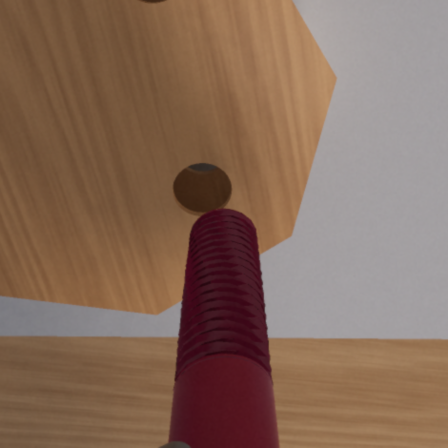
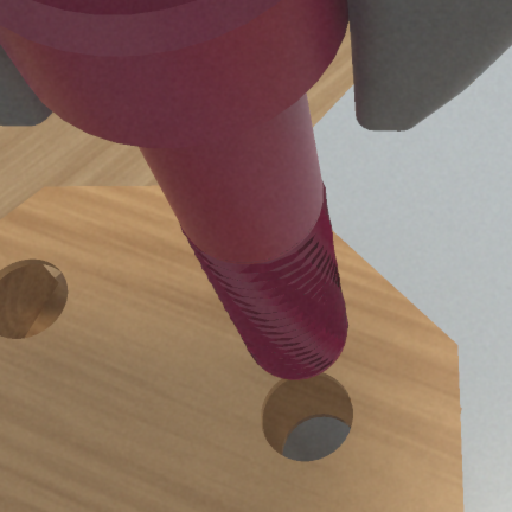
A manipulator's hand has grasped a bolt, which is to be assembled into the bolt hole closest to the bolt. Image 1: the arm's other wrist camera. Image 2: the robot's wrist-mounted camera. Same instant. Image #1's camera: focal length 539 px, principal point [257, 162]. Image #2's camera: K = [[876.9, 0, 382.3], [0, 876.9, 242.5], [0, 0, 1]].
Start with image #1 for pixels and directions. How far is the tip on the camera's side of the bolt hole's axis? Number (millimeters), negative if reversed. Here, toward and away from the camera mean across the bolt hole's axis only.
2

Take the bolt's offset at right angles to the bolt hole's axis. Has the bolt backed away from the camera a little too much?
No

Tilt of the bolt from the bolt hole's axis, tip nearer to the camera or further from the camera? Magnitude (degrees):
1° nearer

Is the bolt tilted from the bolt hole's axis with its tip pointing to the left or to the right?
Right

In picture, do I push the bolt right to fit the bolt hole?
No

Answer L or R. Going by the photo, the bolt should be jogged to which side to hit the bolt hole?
L

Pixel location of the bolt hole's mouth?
[202, 190]

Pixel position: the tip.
[223, 236]

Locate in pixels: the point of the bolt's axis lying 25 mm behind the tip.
[223, 290]

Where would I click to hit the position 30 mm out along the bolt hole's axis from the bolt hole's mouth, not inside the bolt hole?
[202, 233]

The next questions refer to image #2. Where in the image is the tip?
[297, 331]

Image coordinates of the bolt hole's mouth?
[306, 414]

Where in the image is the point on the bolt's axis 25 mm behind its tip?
[280, 284]

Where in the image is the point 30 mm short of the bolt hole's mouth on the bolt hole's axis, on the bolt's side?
[291, 373]

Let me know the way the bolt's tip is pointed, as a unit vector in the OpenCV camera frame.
[0.02, 0.41, 0.91]

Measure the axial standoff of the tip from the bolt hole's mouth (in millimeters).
36

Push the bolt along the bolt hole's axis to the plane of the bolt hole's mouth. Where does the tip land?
[314, 387]

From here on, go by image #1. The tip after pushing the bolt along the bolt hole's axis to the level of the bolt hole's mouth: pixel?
[219, 184]

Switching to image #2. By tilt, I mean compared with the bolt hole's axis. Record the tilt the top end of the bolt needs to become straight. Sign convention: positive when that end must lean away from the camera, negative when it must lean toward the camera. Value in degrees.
2°
